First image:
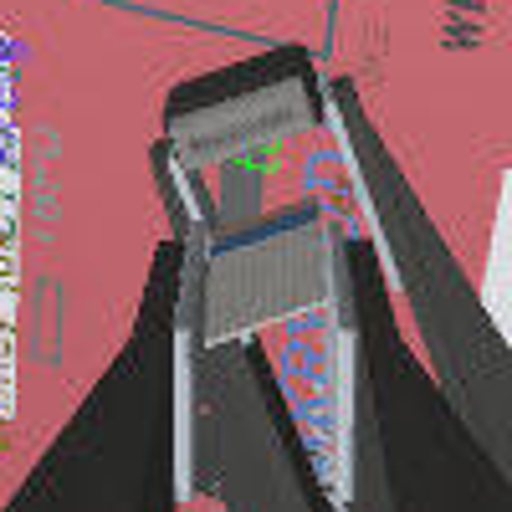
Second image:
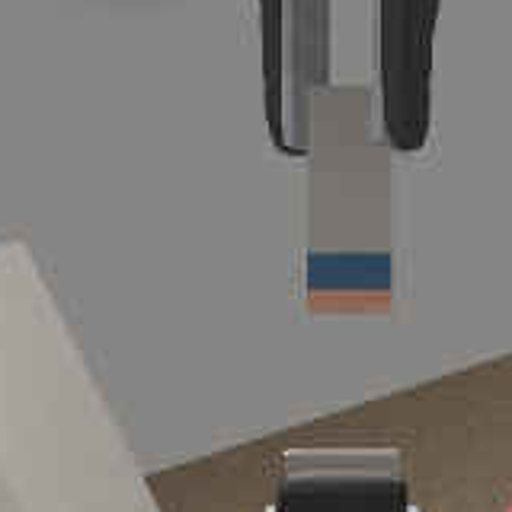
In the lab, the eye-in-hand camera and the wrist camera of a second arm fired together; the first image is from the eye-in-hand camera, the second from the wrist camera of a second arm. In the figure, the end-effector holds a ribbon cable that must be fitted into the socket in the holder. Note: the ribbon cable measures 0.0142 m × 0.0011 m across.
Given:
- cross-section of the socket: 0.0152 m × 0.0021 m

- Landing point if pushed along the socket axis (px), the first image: (265, 165)
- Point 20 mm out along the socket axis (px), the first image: (240, 166)
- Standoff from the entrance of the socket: 25 mm
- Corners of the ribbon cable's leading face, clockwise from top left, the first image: (212, 231), (316, 194), (318, 202), (215, 239)
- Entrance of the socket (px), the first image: (242, 128)
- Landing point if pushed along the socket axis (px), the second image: (349, 455)
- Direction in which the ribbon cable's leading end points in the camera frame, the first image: [-0.03, -0.24, 0.97]

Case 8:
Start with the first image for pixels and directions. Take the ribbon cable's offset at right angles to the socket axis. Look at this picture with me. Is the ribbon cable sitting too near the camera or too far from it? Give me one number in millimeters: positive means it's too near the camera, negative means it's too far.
-5 mm
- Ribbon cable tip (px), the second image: (349, 313)
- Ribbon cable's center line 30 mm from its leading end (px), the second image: (349, 131)

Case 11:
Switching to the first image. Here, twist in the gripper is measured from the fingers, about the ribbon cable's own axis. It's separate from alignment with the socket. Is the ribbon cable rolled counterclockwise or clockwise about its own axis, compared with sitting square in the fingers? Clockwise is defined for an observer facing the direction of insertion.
Counterclockwise
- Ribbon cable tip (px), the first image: (265, 217)
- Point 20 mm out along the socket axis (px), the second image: (342, 339)

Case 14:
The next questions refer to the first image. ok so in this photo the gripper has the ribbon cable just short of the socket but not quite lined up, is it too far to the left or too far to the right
too far to the right

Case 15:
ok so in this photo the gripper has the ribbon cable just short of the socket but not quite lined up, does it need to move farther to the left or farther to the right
farther to the left
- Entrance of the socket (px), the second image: (342, 450)

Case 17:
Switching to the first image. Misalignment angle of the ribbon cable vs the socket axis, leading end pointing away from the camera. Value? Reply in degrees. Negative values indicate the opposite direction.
0.0

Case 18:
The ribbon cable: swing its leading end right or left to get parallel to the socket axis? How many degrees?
0.0 degrees
